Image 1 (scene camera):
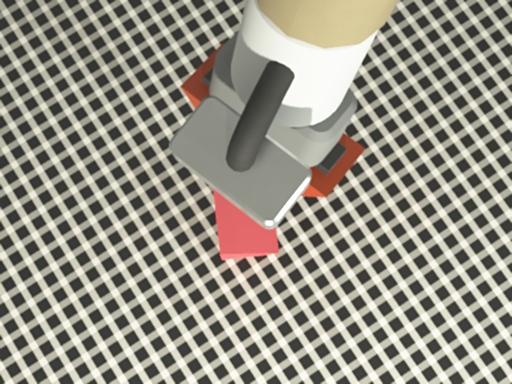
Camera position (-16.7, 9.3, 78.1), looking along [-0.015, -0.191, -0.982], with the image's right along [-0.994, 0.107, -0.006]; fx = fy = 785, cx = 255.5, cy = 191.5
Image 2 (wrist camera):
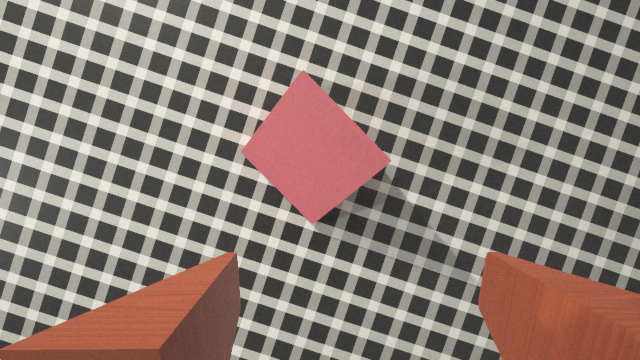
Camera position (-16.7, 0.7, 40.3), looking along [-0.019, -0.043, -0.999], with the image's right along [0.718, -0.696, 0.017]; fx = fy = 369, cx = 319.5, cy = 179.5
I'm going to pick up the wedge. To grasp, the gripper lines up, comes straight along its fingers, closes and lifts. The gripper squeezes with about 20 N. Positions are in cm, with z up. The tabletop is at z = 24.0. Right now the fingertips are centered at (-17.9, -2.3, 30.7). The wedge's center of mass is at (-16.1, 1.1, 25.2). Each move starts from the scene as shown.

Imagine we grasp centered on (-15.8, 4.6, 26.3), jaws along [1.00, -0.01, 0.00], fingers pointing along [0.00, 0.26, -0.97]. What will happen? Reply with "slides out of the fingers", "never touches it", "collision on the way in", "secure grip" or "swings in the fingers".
slides out of the fingers

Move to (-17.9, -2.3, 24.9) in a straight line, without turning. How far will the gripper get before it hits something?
All the way

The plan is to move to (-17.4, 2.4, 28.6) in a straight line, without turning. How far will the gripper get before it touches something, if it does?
All the way
